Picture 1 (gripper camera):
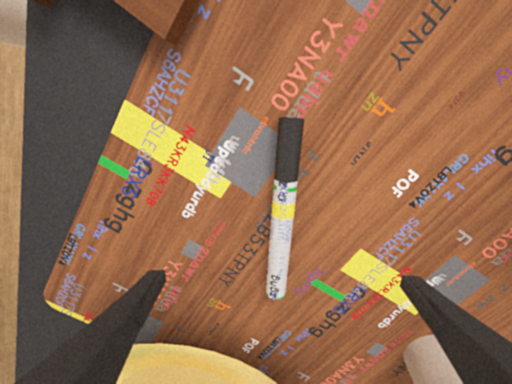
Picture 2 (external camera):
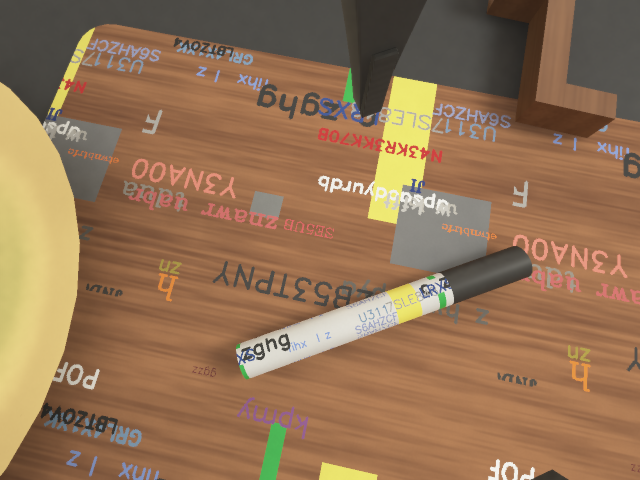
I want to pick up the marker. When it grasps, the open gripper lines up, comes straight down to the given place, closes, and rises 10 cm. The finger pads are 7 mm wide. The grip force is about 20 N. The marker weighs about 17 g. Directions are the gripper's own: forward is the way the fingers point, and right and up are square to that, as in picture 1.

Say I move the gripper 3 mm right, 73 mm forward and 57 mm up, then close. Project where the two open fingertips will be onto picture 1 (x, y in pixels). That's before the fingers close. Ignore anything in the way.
(200, 128) and (365, 130)

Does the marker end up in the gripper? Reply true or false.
true

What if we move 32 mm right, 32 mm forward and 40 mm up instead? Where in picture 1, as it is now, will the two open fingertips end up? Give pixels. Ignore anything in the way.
(239, 171) and (447, 174)
